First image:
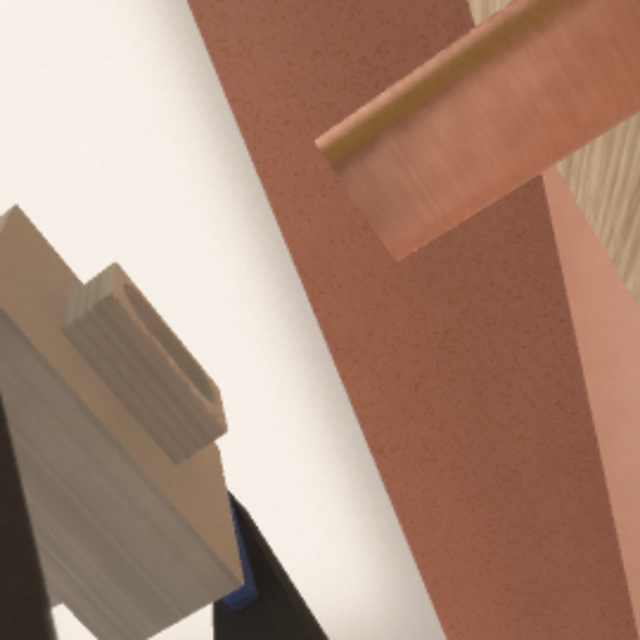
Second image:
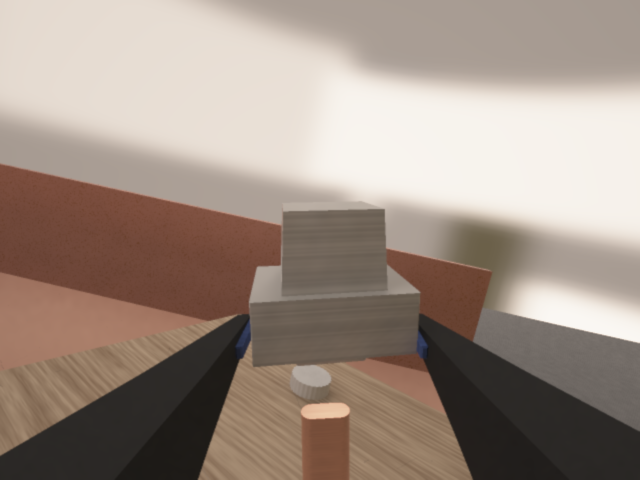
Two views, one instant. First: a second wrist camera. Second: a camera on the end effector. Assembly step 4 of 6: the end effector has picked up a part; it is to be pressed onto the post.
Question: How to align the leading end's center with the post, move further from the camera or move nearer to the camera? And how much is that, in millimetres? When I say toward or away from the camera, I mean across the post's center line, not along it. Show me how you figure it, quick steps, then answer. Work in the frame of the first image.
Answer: The first image: leading end at (171, 344), post at (356, 202)
The second image: leading end at (328, 352), post at (325, 410)
Let g be the gap along the axis, d the offset away from the first image's camera, and s the offset downward in the first image
s ≈ 2.2 mm
In the first image it looks 28.3 mm out along the axis: 1.0 g - 0.01 d = 28.3
In the second image it looks 18.4 mm out along the axis: 0.81 g + 0.52 d - 0.26 s = 18.4
Solving: g = 28.2 mm, d = -7.5 mm
Answer: further, 7.5 mm

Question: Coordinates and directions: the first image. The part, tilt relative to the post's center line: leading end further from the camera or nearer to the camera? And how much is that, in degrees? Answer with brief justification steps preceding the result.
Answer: Leading end at (171, 344)
20 mm back along its center line: (53, 426)
If it were straight, that would be at (54, 420)
The difference has a component of 3.9 px nearer to the camera
At about 2.94 px/mm, that's 3.9 / 2.94 = 1.3 mm
Its rear end leans asin(1.3 / 20) = 4° that way, so its leading end points further from the camera
Answer: further, 4°

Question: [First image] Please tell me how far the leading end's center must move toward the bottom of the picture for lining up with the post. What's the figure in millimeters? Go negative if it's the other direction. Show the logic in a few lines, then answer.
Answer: Leading end at (171, 344), post at (356, 202)
Gap along the axis ≈ 28.1 mm
Pushed straight on, it lands at (365, 218)
Its miss has a component of 18.2 px toward the bottom of the picture
Scale that way ≈ 8.17 px/mm
Offset = 18.2 / 8.17 = 2.2 mm
Answer: -2.2

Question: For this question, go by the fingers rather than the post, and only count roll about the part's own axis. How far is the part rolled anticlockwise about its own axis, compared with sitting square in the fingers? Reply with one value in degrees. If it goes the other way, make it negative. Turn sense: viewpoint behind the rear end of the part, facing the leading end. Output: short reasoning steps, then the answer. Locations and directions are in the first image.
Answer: Across its leading end, its midline runs from (114, 274) to (225, 410)
Square in the fingers, that would run from (114, 279) to (223, 404)
So it's rolled about 8° anticlockwise
Answer: 8

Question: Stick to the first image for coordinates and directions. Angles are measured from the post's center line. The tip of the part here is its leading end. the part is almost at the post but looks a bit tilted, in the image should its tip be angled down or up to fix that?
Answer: its tip should be angled down.

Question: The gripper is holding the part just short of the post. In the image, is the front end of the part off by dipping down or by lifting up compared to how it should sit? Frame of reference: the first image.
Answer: up
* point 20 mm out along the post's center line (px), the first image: (223, 290)
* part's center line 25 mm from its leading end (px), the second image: (328, 287)
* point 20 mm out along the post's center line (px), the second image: (324, 363)
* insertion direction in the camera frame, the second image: [0.01, 0.99, 0.13]
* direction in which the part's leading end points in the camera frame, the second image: [0.01, 0.98, 0.21]
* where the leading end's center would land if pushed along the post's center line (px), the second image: (329, 424)
